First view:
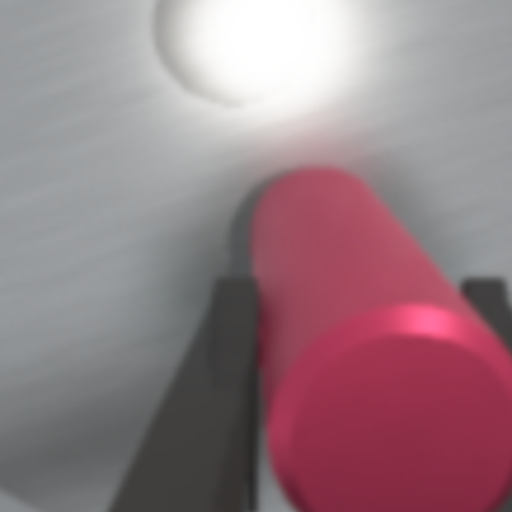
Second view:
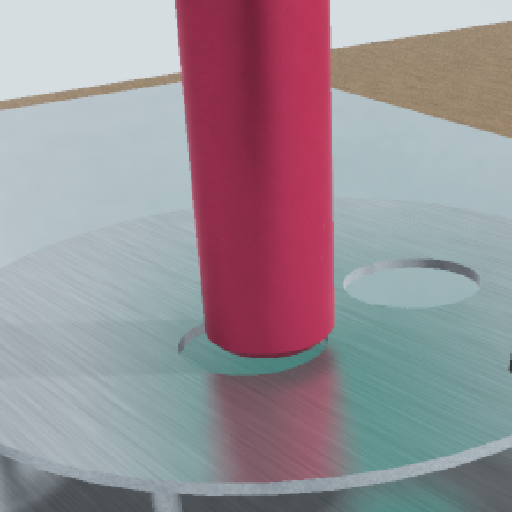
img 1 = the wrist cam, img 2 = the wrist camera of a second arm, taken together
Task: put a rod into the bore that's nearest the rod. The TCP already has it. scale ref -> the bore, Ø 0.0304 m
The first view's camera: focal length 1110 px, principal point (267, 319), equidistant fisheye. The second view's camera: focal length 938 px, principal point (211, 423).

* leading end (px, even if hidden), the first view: (318, 231)
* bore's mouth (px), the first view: (306, 245)
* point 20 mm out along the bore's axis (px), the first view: (310, 266)
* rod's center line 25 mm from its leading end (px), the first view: (329, 258)
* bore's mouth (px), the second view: (252, 341)
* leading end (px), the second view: (269, 333)
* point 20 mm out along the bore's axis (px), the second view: (245, 246)
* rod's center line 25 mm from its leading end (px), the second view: (263, 212)
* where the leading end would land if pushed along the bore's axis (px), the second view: (270, 342)
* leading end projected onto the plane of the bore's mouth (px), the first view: (317, 230)
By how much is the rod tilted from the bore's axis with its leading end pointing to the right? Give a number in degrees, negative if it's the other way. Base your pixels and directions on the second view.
0
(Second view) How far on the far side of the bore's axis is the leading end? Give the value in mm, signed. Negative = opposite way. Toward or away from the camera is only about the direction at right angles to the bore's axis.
-1.2
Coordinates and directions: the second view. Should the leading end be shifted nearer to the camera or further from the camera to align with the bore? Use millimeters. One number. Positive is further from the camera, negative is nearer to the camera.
+1.2
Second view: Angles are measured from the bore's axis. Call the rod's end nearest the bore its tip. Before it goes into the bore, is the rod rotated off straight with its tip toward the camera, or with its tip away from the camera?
It's rotated with its tip away from the camera.
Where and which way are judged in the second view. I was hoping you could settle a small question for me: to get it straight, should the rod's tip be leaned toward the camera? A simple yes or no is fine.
Yes
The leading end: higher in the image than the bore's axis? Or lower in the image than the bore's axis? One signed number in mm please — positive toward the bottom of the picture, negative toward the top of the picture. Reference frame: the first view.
-3.0
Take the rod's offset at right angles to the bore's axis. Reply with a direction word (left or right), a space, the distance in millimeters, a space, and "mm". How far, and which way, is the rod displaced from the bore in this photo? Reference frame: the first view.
right 2.2 mm
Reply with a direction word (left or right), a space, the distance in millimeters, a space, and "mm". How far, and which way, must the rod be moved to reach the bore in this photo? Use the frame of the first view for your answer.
left 2.2 mm
